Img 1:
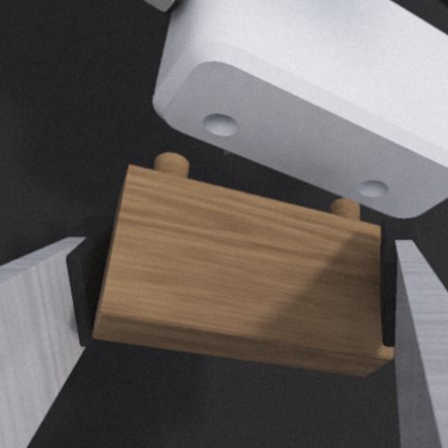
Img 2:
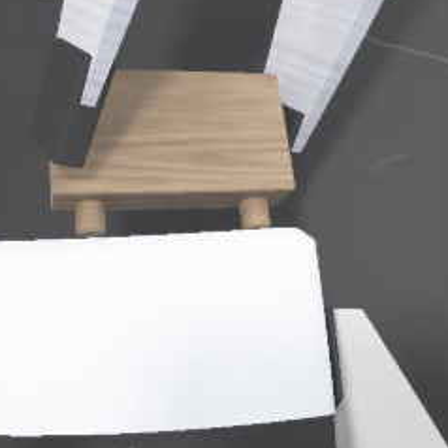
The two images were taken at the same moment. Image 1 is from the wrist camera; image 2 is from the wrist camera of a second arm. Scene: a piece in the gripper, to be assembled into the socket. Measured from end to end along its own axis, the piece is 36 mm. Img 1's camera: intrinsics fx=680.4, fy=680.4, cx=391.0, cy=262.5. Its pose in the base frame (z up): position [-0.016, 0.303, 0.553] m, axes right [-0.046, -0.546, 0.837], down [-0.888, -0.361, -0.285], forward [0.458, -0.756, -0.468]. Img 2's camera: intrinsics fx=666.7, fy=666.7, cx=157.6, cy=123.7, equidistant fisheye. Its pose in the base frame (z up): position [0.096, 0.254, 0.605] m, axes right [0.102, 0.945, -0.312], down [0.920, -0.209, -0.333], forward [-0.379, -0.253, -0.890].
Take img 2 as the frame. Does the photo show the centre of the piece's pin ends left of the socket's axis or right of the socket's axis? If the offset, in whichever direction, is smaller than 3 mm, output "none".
right
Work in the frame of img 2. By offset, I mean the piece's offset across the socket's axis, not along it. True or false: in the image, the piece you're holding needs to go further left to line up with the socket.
True
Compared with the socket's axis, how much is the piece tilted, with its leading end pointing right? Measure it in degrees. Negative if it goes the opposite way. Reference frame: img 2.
1
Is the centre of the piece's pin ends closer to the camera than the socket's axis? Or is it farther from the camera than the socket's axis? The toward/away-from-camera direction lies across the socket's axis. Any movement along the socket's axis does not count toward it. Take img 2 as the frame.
farther
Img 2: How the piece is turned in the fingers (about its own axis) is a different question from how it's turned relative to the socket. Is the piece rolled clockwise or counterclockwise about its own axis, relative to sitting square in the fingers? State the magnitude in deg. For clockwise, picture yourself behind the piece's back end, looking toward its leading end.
25° clockwise
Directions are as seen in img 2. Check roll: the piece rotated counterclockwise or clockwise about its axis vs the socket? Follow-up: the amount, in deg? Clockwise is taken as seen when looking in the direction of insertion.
10° counterclockwise
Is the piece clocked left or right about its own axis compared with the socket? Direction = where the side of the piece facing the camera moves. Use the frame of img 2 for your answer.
right
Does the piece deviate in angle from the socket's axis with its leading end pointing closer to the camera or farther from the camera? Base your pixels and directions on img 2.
farther
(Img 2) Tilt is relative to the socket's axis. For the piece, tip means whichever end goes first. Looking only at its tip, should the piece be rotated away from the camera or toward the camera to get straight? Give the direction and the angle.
Toward the camera, 2°
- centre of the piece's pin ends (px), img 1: (263,183)
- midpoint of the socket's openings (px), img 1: (302,159)
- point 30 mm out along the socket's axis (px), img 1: (290,289)
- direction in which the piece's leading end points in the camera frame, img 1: [-0.01, -0.89, 0.46]
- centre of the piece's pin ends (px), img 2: (176,232)
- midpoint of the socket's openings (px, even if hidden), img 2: (150,257)
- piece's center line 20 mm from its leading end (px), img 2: (168,146)
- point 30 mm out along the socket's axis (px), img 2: (142,125)
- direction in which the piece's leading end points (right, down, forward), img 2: [0.08, 0.91, -0.40]
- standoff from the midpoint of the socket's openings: 6.3 mm
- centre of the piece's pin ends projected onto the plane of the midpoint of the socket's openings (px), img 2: (178,261)
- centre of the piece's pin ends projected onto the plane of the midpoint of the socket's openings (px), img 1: (266,158)
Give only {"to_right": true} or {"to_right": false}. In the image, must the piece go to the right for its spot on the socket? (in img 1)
{"to_right": true}
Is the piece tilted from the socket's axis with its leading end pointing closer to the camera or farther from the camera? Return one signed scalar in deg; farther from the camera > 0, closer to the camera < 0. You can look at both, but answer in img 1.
1
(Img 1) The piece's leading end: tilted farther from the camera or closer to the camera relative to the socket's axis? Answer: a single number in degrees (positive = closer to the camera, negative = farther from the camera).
-1
